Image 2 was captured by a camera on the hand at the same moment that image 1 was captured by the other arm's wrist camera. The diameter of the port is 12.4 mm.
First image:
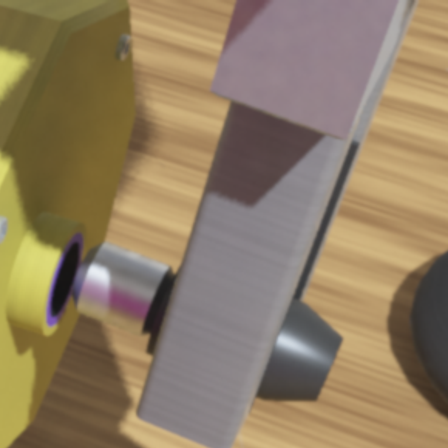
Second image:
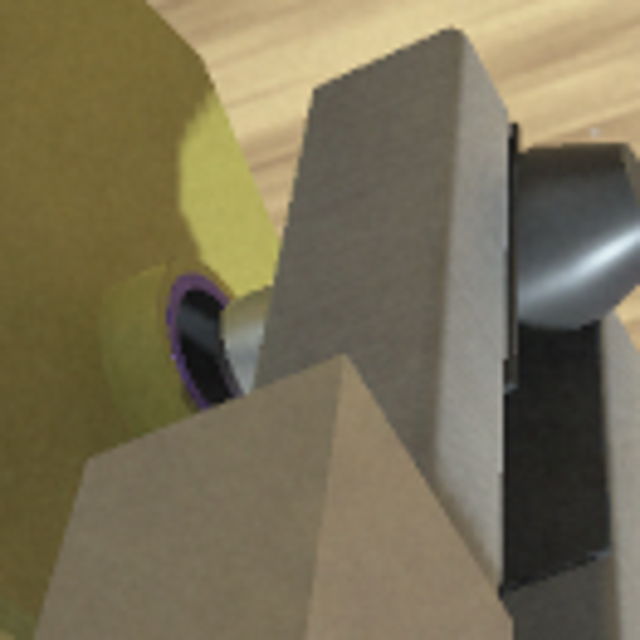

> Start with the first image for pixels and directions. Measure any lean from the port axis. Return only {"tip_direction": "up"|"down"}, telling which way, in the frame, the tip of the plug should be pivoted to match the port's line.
{"tip_direction": "down"}

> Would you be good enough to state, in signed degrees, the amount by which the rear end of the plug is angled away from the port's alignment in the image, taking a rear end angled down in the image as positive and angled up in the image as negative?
+4°

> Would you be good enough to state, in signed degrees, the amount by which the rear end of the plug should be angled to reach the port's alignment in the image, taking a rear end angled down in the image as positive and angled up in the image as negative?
-4°

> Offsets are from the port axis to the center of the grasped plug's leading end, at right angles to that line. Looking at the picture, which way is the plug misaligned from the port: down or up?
Up

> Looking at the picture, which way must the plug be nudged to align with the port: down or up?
Down

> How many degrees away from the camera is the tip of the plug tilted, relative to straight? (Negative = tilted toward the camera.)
-3°

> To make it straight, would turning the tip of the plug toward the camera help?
No

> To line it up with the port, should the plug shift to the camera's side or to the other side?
the other side

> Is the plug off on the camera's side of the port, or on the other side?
the camera's side

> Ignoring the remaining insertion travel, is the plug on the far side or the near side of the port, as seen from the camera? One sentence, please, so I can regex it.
It is on the near side.
